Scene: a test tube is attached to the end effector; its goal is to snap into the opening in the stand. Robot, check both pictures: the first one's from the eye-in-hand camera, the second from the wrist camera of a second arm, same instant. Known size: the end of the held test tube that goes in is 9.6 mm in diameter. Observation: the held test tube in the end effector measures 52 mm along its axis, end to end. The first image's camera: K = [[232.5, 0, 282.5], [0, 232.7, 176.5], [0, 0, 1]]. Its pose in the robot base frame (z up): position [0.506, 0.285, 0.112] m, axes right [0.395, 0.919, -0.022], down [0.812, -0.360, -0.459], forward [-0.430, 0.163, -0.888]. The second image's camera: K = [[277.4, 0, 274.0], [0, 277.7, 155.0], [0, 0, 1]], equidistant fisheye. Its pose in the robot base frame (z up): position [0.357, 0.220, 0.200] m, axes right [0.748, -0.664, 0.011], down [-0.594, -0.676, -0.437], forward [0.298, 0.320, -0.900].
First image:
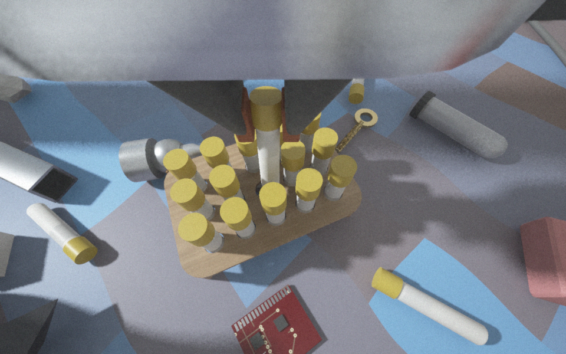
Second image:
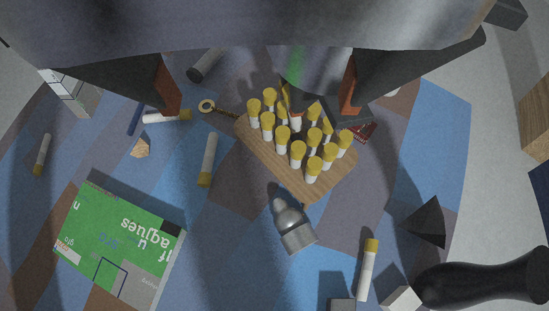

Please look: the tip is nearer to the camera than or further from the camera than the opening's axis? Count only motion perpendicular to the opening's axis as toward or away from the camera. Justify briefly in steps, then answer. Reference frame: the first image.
The first image: tip at (270,183), opening at (264,189)
The second image: tip at (296,127), opening at (296,137)
Let g be the gap along the axis, d the offset away from the first image's camera, and s the offset to the right in the first image
s ≈ 3.8 mm
In the first image it looks 2.3 mm out along the axis: 0.42 g + 0.91 d - 0.03 s = 2.3
In the second image it looks 8.6 mm out along the axis: 0.5 g - 0.56 d + 0.66 s = 8.6
Solving: g = 10.0 mm, d = -2.0 mm
Answer: nearer
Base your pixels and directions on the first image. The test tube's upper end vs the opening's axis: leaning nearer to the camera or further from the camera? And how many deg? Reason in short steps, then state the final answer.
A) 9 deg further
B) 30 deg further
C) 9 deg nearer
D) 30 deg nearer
If it were straight, the test tube would be seen about 26° from end-on
It's seen about 35° from end-on
Its upper end leans 35 - 26 = 9° further from the camera, so its tip points nearer to the camera
Answer: A
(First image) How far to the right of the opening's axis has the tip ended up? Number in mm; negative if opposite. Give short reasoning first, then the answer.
Tip at (270,183), opening at (264,189)
Gap along the axis ≈ 9.9 mm
Pushed straight in, it lands at (271,190)
Its miss has a component of 6.7 px to the right
Scale that way ≈ 1.78 px/mm
Offset = 6.7 / 1.78 = 3.8 mm
Answer: 3.8
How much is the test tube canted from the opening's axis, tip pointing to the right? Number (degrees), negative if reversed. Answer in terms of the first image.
-4
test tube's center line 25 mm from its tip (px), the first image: (268,150)
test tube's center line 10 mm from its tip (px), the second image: (295,121)
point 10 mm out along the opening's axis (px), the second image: (297,131)
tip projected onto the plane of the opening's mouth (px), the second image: (295,133)
